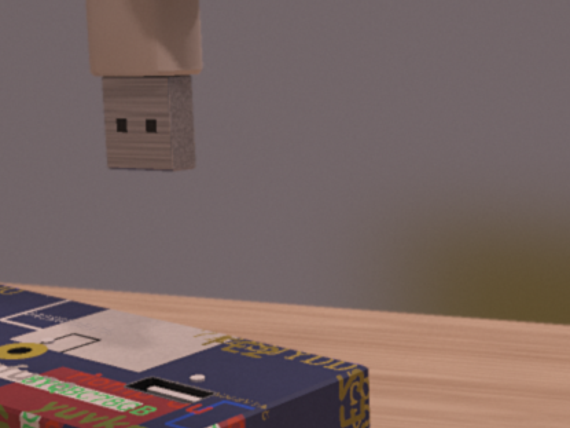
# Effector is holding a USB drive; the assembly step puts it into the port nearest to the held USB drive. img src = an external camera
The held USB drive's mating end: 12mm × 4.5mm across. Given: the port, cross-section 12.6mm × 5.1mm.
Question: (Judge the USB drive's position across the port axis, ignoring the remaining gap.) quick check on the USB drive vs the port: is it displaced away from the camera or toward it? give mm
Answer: toward the camera, 1.0 mm
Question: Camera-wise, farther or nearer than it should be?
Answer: Nearer
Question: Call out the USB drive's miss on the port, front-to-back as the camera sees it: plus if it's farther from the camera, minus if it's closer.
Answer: -1.0 mm
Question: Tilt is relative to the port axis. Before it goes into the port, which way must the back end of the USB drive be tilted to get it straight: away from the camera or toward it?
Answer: The back end must be tilted 6° toward the camera.
